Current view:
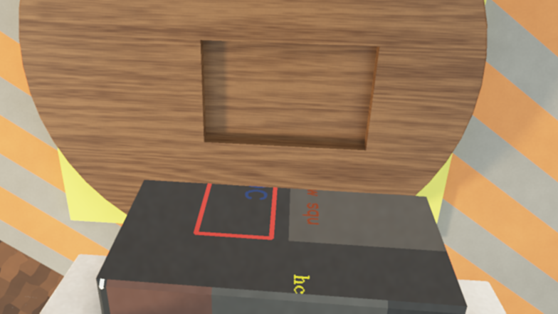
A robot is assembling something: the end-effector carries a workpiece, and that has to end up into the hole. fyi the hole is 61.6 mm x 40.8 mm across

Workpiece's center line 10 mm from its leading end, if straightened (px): (277, 287)
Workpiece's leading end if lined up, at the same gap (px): (277, 264)
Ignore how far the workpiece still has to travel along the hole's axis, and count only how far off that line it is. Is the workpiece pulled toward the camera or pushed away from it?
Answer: pulled
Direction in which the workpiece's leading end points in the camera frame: [0.09, -0.45, 0.89]
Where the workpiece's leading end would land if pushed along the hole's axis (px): (287, 88)
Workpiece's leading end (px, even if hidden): (279, 252)
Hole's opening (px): (286, 97)
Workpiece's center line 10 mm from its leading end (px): (277, 288)
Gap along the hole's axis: 86.6 mm
